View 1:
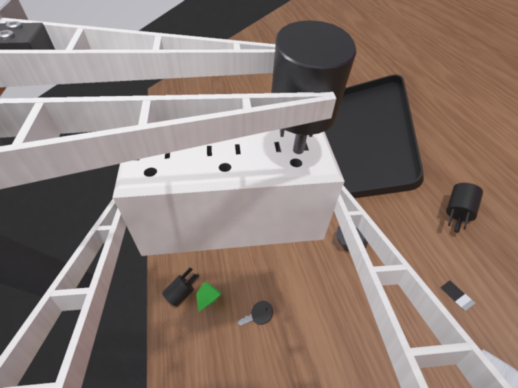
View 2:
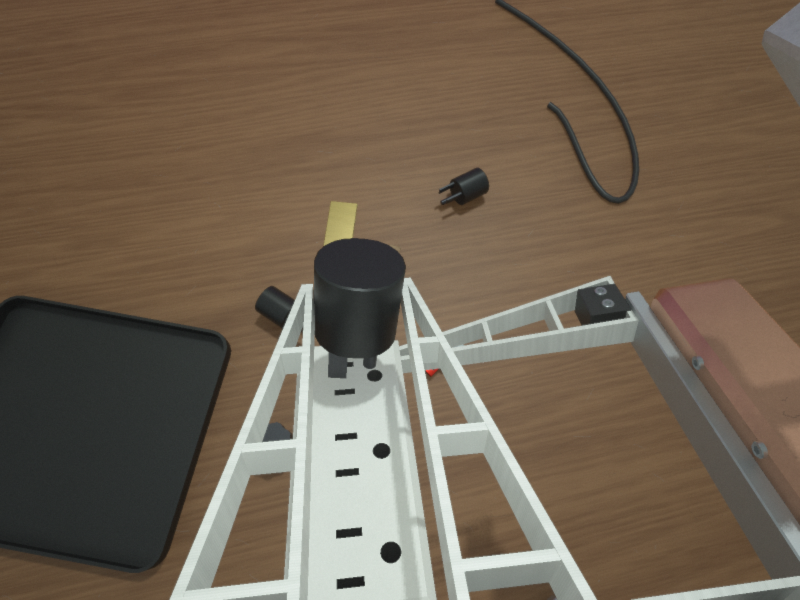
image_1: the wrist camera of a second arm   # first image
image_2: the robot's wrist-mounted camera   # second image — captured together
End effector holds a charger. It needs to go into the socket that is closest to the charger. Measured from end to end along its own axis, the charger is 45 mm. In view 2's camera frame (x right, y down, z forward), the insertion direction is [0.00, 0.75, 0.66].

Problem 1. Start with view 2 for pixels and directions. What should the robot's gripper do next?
Swing the charger's rear end 6.1° to the left, pivoting on its leading end. Twist it 4.8° anticlockwise, as seen from its rear end. Move the charger 2 mm to the right and 1 mm toward the viewer. Then push it straight in.

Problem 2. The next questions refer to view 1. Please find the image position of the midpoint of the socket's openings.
(293, 153)

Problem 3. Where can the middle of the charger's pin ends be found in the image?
(296, 140)

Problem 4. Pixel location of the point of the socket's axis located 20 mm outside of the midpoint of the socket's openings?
(299, 116)

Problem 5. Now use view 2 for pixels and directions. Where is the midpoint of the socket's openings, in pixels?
(358, 376)

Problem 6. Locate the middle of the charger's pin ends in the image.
(353, 364)

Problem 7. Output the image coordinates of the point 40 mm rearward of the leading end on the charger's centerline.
(359, 276)

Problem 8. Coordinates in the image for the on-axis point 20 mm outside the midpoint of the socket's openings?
(355, 338)

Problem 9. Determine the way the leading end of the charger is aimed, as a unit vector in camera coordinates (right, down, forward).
[-0.11, 0.75, 0.65]

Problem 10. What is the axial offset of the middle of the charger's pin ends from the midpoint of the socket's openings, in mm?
6 mm

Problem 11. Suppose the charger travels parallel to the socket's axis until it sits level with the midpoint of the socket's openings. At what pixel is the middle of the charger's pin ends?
(353, 375)

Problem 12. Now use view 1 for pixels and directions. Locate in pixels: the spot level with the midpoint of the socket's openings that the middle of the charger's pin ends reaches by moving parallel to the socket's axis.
(295, 151)

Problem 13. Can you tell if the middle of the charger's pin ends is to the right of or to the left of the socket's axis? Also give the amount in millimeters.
right, 1 mm

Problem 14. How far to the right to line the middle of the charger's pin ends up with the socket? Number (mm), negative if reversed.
-1

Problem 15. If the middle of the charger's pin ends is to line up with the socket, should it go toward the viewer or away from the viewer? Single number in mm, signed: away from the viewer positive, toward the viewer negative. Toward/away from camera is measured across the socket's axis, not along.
-2

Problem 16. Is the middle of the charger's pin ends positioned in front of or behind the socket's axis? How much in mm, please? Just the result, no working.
behind, 2 mm
